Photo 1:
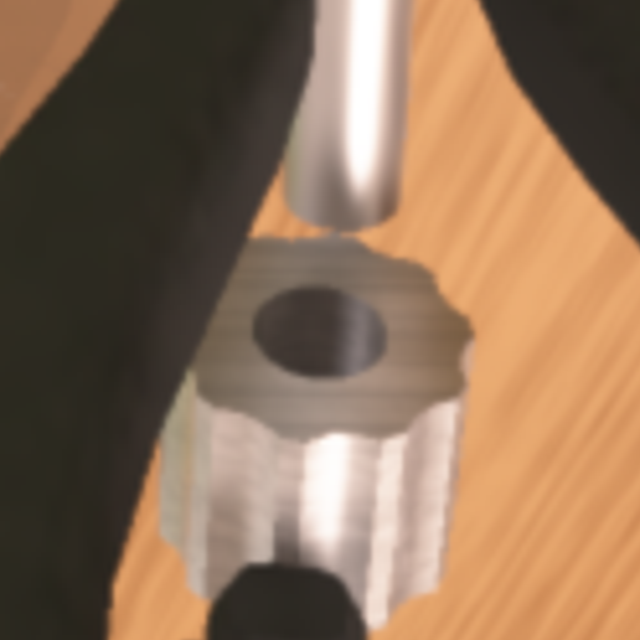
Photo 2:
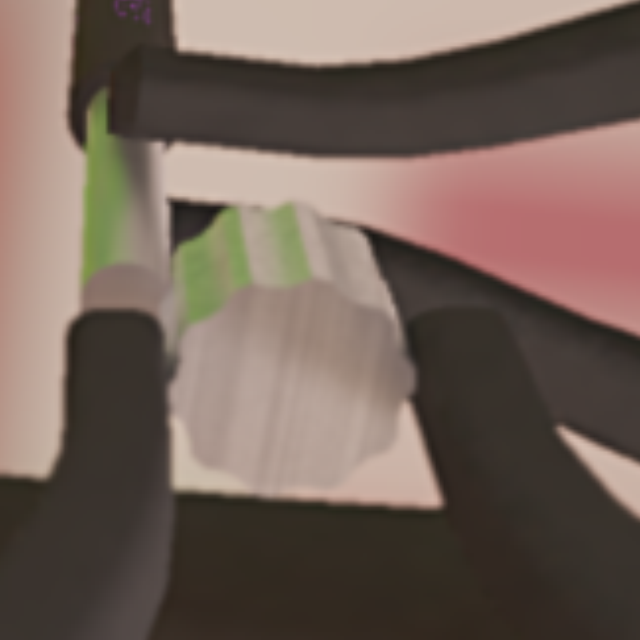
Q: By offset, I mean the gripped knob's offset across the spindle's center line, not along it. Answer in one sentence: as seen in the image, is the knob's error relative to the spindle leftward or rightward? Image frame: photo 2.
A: Its error is rightward.
